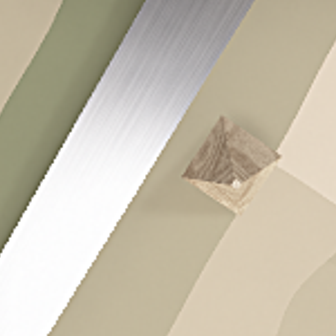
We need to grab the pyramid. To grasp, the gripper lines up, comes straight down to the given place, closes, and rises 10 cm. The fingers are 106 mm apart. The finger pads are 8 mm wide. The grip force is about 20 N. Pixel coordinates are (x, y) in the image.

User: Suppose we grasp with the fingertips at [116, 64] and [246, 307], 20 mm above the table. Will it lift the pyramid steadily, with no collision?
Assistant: No
